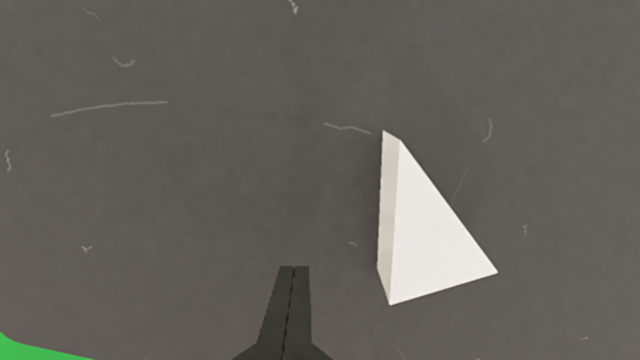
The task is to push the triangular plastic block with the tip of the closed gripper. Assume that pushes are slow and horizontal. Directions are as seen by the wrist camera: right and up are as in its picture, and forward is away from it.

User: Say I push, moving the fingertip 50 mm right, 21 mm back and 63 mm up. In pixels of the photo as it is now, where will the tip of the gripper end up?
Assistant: (434, 118)

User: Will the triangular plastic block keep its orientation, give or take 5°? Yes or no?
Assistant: No

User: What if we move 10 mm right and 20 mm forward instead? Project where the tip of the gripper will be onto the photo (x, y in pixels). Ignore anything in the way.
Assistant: (319, 264)

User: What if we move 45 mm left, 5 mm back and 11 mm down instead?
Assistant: (181, 312)

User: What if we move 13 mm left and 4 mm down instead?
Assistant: (264, 291)

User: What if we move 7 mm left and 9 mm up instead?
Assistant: (278, 258)

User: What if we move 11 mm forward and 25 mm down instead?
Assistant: (297, 326)
